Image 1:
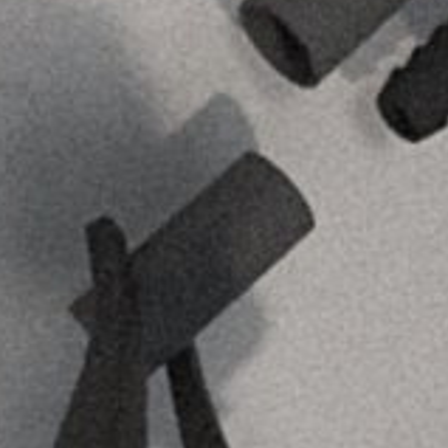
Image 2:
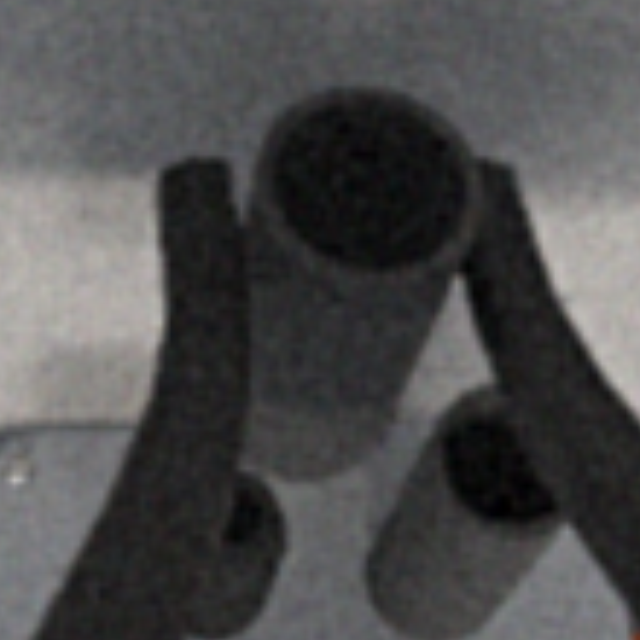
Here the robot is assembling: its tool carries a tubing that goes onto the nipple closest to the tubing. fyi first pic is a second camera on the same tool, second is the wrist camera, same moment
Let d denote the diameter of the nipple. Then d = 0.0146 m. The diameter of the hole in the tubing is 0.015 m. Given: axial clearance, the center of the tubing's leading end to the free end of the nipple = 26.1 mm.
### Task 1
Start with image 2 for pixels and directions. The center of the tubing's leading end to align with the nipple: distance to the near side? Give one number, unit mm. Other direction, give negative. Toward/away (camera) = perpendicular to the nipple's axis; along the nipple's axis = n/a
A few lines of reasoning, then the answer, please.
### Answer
Image 2: leading end at (300, 397), nipple at (229, 516)
Image 1: leading end at (279, 189), nipple at (398, 119)
Let g be the gap along the axis, d the offset away from image 2's camera, and s the offset to the right in image 2
s ≈ 3.5 mm
In image 2 it looks 12.8 mm out along the axis: 0.35 g + 0.94 d - 0.03 s = 12.8
In image 1 it looks 23.2 mm out along the axis: 0.9 g + 0.22 d - 0.37 s = 23.2
Solving: g = 26.2 mm, d = 4.0 mm
Answer: +4.0

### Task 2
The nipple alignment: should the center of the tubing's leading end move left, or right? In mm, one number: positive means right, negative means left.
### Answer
-3.5

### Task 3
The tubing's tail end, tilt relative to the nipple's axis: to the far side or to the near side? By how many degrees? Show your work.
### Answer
If it were straight, the tubing would be seen about 25° from end-on
It's seen about 24° from end-on
Its tail end leans 25 - 24 = 1° to the near side, so its leading end points to the far side
Answer: 1° to the near side
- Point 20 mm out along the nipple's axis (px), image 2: (247, 448)
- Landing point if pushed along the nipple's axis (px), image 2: (270, 491)
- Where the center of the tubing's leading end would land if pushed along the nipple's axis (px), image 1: (379, 95)
